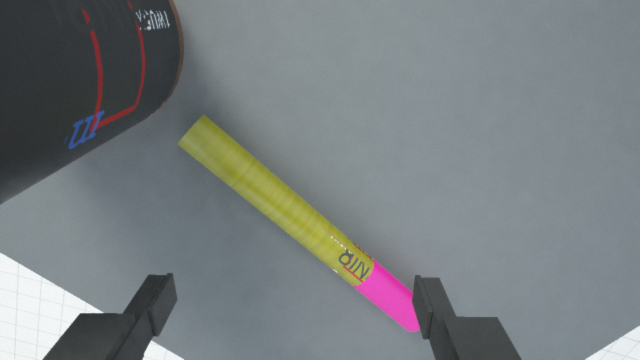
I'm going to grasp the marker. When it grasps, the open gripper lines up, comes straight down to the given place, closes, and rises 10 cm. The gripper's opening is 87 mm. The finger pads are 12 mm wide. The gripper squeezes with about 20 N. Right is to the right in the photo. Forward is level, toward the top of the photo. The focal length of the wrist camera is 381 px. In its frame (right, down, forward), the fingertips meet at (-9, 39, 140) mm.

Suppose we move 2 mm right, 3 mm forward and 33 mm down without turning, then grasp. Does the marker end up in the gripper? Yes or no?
No

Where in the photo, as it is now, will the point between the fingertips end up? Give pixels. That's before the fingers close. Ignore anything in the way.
(304, 232)
